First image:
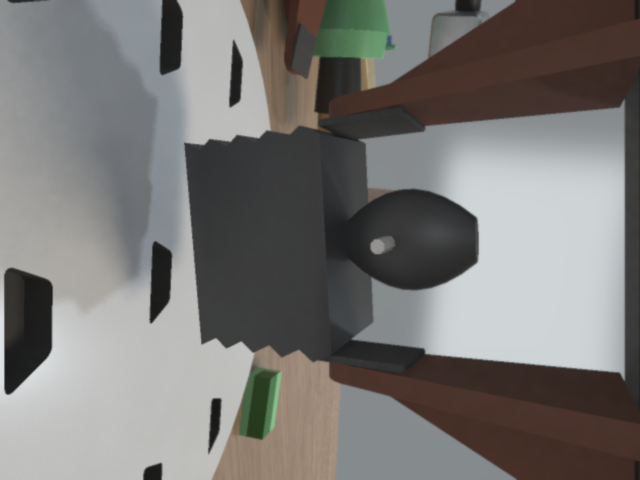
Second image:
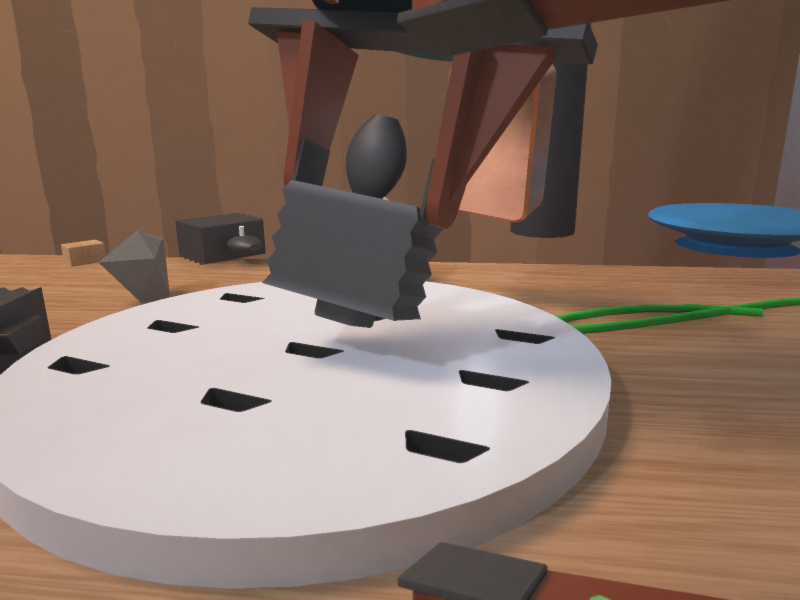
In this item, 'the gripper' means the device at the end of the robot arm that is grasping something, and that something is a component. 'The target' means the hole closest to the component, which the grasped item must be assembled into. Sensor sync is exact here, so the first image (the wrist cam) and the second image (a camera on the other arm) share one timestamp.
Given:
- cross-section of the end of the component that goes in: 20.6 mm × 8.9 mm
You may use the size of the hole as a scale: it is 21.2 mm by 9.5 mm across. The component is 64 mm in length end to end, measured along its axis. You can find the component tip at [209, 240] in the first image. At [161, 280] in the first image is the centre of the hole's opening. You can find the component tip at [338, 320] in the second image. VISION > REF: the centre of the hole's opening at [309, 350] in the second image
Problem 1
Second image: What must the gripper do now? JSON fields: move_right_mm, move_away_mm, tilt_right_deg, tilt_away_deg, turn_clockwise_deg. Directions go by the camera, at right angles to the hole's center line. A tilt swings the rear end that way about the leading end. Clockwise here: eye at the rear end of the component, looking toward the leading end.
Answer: {"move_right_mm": -9.5, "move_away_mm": 7.0, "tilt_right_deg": -16, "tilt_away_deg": -10, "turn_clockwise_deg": 2}
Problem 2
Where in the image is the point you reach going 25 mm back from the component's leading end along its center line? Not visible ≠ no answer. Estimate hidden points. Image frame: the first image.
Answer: [294, 240]
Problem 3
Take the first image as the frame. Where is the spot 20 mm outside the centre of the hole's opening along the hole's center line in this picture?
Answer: [234, 290]
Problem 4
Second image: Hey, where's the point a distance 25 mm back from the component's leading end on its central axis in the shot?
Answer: [356, 241]
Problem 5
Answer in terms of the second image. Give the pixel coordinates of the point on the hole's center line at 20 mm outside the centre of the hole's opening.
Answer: [306, 292]
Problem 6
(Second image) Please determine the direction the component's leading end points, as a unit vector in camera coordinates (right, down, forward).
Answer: [-0.23, 0.97, 0.08]
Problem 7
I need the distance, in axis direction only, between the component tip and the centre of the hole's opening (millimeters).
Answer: 12.4
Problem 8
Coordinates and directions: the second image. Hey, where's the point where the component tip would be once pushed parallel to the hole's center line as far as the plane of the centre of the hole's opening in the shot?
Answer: [339, 357]
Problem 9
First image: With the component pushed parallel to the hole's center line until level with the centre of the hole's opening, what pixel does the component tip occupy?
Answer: [165, 234]
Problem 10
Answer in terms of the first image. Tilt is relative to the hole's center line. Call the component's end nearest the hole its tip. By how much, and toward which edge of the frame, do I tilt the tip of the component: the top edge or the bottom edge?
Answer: 4.1° toward the top edge
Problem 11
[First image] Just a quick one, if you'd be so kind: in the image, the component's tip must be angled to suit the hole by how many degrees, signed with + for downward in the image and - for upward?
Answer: -4.1°
